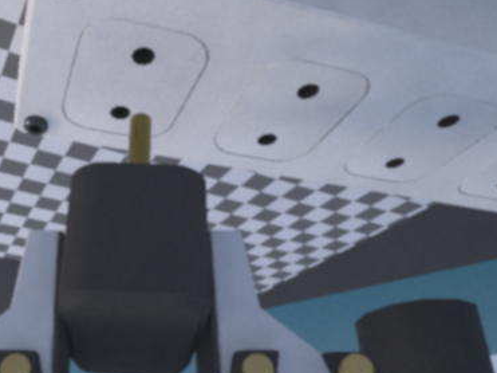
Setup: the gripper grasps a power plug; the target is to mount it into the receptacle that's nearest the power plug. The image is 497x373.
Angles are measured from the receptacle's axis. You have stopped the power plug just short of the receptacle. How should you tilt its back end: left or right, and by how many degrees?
Right, 2.6°
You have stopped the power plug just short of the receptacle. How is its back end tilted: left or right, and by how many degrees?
Left, 2.6°
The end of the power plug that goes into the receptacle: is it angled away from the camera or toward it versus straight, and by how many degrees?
Away from the camera, 4.7°
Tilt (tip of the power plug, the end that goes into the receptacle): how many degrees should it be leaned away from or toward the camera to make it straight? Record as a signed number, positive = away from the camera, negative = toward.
-4.7°
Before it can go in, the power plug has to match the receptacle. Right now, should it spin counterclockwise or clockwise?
clockwise
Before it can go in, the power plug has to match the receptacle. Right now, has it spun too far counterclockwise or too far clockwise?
counterclockwise
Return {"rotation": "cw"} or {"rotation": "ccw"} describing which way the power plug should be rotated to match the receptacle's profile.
{"rotation": "cw"}
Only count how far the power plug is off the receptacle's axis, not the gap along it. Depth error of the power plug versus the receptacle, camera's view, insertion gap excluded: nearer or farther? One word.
nearer
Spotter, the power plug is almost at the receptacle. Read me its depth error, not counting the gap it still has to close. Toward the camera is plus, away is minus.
+2.5 mm
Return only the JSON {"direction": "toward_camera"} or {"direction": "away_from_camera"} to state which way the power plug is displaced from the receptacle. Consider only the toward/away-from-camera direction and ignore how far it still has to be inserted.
{"direction": "toward_camera"}
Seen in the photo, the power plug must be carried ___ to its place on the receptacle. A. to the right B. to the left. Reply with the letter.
B
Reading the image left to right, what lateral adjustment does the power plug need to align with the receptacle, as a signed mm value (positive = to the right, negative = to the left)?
-1.7 mm
